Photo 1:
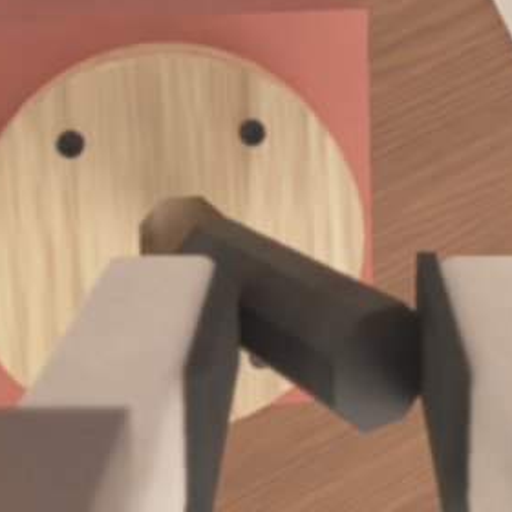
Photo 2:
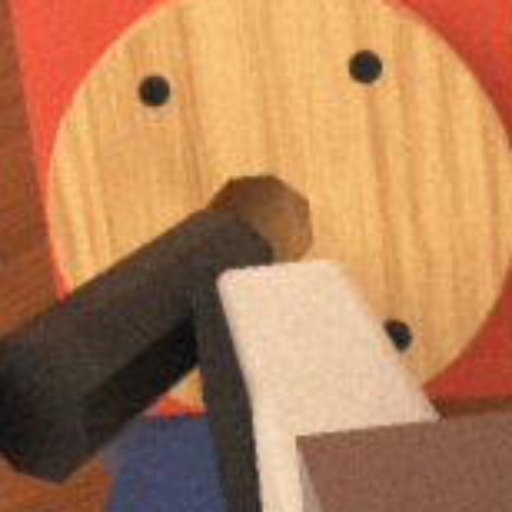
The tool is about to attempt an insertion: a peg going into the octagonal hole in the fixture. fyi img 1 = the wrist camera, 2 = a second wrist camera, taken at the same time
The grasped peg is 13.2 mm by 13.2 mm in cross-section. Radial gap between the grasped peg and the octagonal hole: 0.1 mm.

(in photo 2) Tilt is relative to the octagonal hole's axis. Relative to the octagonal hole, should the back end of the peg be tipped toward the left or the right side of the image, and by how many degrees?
Toward the right side, 25 degrees

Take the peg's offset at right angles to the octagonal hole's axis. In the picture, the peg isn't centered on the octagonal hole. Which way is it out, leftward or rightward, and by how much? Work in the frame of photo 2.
Leftward, 3 mm

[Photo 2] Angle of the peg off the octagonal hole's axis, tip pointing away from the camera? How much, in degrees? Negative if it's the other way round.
-7

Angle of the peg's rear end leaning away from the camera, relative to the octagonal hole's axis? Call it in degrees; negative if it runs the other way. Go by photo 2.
7

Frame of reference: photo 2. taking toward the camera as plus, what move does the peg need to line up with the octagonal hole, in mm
+1 mm

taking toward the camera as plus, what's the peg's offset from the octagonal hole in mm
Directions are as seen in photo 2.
-1 mm
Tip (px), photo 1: (213, 268)
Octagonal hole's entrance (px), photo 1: (184, 240)
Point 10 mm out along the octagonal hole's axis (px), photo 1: (186, 265)
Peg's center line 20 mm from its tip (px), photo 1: (295, 316)
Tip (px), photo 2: (224, 265)
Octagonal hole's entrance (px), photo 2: (258, 226)
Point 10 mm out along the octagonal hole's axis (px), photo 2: (255, 254)
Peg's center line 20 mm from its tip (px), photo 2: (130, 335)
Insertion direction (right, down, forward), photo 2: [0.17, -0.20, 0.97]
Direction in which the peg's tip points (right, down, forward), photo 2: [0.57, -0.23, 0.79]
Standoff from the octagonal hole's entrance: 12 mm
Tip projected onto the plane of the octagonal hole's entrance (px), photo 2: (230, 230)
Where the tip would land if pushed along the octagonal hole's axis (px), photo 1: (208, 238)
